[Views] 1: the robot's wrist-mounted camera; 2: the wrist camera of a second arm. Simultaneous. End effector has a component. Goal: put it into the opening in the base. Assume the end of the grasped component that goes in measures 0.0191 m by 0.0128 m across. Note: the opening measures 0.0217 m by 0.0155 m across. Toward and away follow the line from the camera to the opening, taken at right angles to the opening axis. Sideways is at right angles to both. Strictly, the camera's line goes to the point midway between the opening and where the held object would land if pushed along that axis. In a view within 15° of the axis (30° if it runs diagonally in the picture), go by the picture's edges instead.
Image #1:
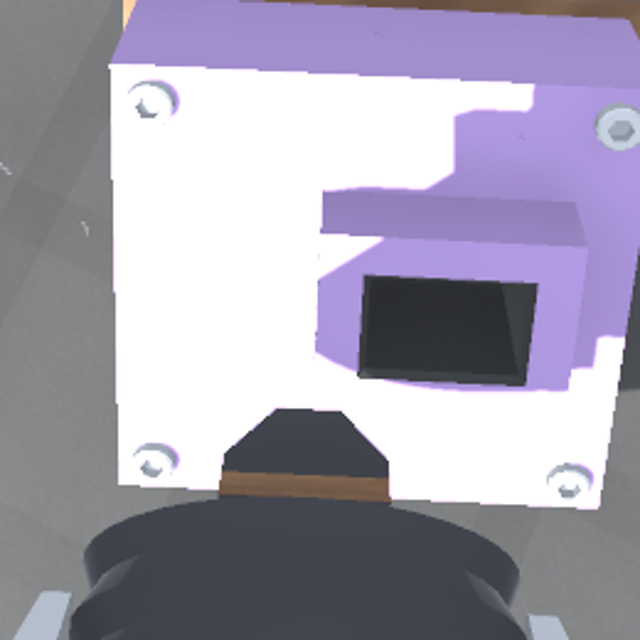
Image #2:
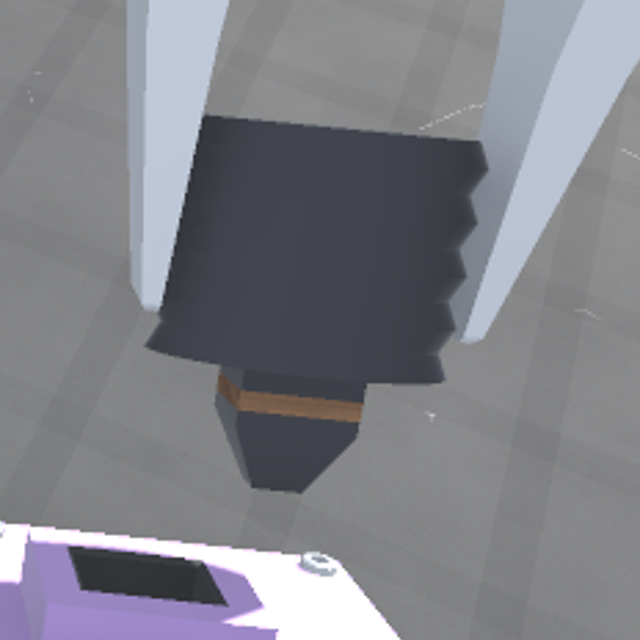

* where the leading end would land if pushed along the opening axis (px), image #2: [252, 583]
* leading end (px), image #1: [308, 425]
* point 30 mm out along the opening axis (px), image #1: [464, 502]
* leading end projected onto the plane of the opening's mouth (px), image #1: [312, 333]
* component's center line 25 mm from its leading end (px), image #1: [299, 605]
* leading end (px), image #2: [271, 485]
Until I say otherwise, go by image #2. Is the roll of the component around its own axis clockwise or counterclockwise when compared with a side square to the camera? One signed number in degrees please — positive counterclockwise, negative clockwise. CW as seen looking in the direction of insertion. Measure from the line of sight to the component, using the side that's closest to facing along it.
+19
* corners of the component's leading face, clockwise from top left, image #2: [242, 477], [291, 482], [301, 493], [252, 488]
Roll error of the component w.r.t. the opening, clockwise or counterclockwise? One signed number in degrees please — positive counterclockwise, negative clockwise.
0
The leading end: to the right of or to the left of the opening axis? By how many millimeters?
right, 17 mm
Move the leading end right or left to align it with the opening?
left
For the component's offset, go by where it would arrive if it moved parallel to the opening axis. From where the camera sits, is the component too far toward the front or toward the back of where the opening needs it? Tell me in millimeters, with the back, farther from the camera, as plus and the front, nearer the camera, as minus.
+7 mm
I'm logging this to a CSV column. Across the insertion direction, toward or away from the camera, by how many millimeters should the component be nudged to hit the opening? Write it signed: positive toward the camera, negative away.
7
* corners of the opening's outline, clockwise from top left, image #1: [370, 281], [530, 288], [519, 380], [364, 372]
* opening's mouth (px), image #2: [144, 574]
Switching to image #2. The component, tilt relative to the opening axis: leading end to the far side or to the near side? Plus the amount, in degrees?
near side, 3 degrees
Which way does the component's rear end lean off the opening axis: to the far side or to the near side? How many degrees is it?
far side, 3 degrees
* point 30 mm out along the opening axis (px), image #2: [173, 404]
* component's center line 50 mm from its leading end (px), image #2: [325, 181]
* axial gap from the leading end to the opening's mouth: 18 mm
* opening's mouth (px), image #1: [446, 331]
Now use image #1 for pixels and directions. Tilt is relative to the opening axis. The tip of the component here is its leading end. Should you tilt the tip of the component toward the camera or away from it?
away
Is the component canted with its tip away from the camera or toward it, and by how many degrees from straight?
Tip toward the camera, 3°
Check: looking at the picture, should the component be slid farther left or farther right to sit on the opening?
Farther right
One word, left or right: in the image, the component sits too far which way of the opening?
left
